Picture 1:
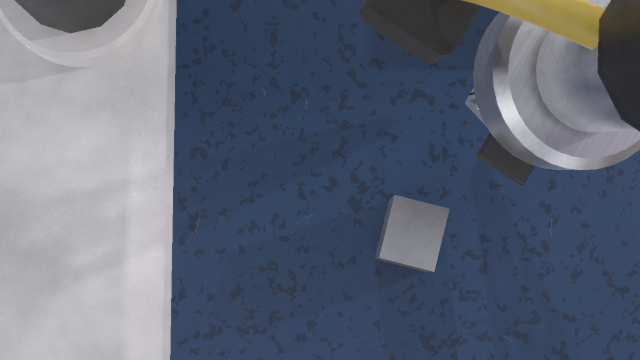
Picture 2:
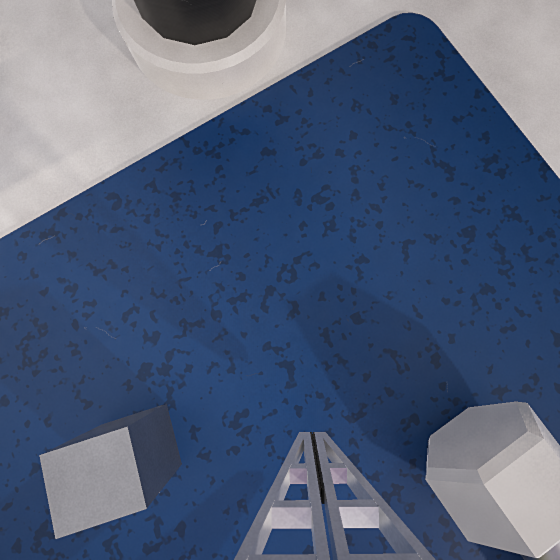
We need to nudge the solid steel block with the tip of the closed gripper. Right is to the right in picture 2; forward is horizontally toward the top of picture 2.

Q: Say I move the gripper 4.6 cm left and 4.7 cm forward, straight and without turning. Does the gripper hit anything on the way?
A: No
